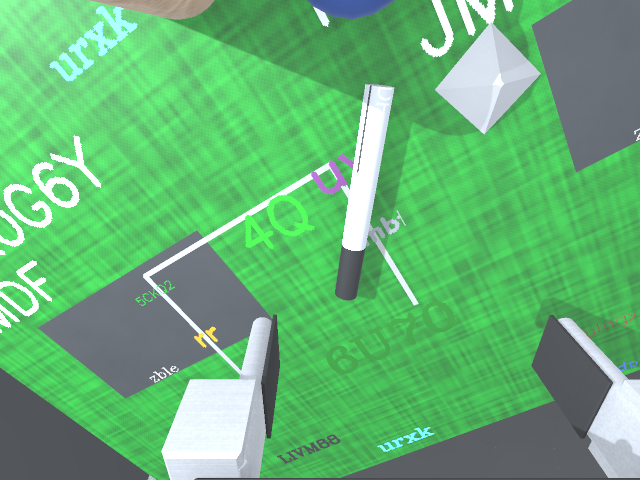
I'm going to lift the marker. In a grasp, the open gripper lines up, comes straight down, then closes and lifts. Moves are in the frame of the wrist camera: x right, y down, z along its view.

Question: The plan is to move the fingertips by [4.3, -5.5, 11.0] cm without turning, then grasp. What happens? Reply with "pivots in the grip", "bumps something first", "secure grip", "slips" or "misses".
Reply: bumps something first

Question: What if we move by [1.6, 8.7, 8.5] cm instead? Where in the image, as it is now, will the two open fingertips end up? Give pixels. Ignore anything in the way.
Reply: [323, 450] and [478, 450]

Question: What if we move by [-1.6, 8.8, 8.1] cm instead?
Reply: [266, 458] and [425, 458]

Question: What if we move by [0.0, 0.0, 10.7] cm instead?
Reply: [297, 294] and [438, 294]

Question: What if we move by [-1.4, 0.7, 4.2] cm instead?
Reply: [257, 330] and [452, 331]
